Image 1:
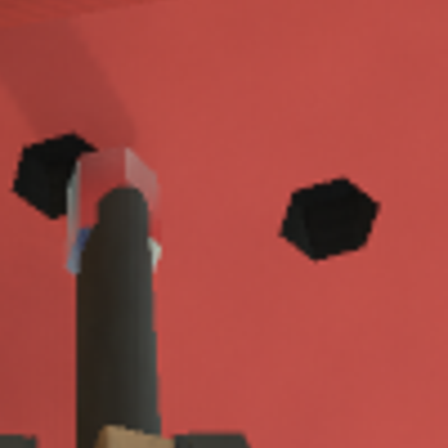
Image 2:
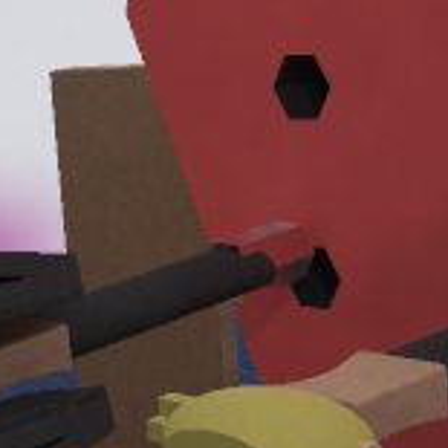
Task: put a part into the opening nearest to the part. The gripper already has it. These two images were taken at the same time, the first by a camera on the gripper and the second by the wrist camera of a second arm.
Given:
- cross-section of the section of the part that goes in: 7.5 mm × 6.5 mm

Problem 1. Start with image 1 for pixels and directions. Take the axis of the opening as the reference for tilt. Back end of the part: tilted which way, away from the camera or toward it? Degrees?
Toward the camera, 2.1°
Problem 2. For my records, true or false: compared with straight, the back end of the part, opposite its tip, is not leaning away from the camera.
True
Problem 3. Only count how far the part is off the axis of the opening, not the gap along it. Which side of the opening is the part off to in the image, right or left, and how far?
Right, 3.9 mm
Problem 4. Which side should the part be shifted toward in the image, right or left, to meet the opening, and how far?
Left, 3.9 mm
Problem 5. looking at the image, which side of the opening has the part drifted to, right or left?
right
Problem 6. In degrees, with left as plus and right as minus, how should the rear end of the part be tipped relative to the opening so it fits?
-2.5°
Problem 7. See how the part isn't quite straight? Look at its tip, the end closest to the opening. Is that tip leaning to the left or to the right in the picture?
Right
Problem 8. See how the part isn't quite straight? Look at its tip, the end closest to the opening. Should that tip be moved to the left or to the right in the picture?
Left
